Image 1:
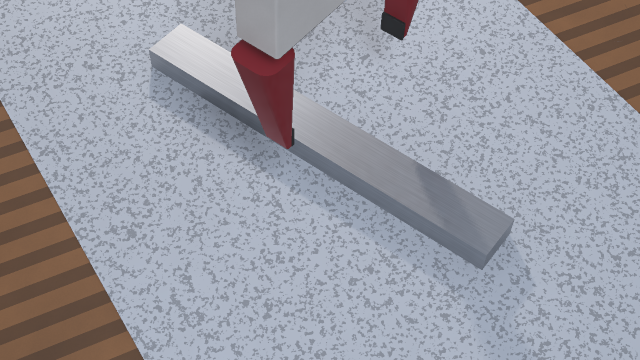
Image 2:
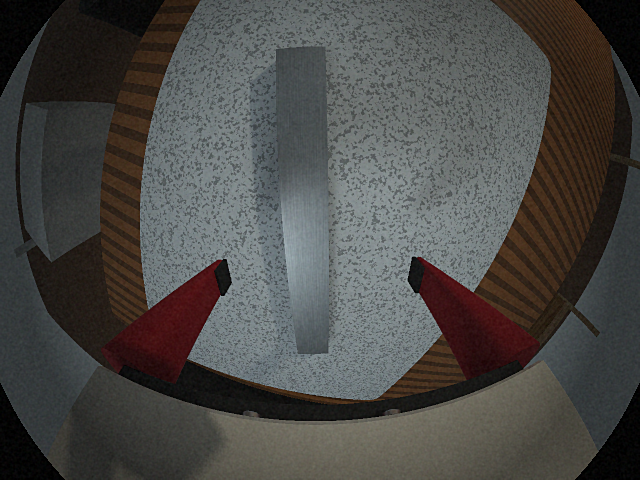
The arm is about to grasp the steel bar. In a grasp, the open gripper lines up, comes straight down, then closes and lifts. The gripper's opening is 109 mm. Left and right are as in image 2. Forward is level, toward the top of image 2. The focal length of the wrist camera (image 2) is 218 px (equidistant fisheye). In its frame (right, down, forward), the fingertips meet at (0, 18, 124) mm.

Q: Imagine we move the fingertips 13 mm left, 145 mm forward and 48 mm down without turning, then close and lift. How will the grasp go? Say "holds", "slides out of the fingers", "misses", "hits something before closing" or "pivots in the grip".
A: pivots in the grip

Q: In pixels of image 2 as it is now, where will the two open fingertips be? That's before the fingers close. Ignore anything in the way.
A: (226, 58) and (376, 51)

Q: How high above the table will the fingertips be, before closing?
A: 8 mm

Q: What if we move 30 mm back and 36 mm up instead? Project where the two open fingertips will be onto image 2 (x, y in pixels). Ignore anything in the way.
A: (221, 350) and (418, 347)

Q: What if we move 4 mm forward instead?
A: (228, 264) and (410, 262)

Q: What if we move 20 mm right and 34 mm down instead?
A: (270, 247) and (416, 245)

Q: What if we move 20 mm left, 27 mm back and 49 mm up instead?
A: (181, 357) and (391, 367)
